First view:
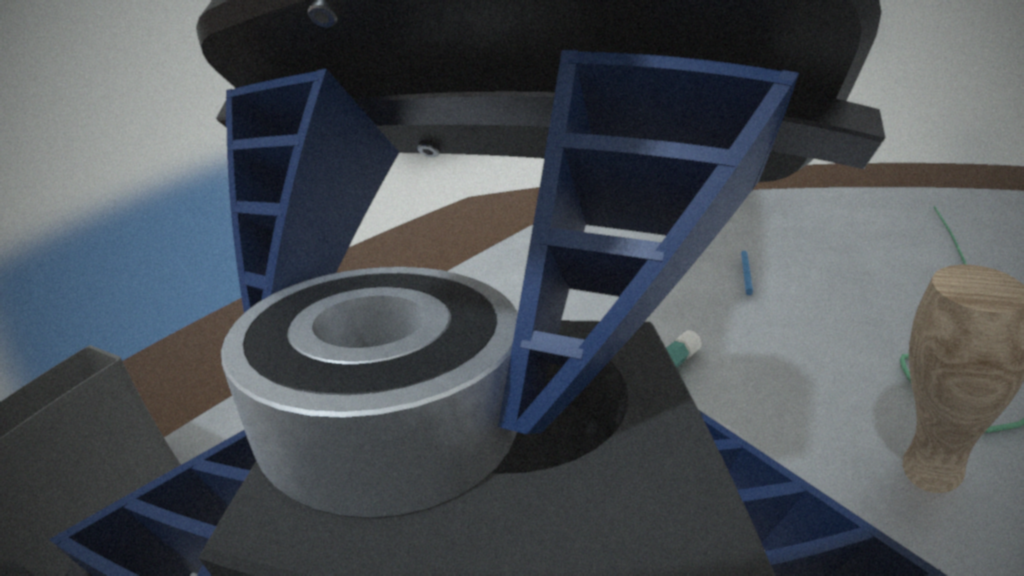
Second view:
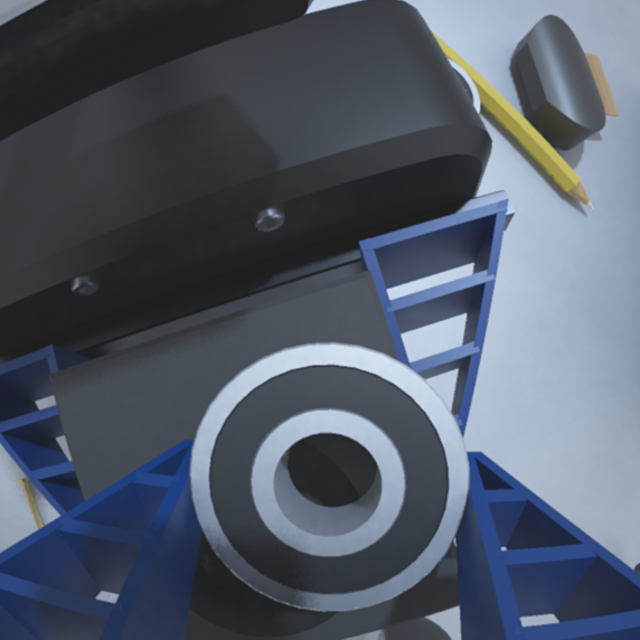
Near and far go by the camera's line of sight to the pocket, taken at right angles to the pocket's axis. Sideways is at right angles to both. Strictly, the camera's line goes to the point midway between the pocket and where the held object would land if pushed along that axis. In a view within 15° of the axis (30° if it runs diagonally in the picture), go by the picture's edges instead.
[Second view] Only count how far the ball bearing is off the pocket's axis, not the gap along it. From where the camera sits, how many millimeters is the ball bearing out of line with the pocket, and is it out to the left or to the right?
6.3 mm, to the right
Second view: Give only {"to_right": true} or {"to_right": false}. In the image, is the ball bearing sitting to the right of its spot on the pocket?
{"to_right": true}
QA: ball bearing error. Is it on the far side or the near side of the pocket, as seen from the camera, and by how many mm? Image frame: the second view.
Near side, 17.2 mm
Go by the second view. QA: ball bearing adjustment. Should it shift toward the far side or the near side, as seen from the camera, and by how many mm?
Far side, 17.2 mm
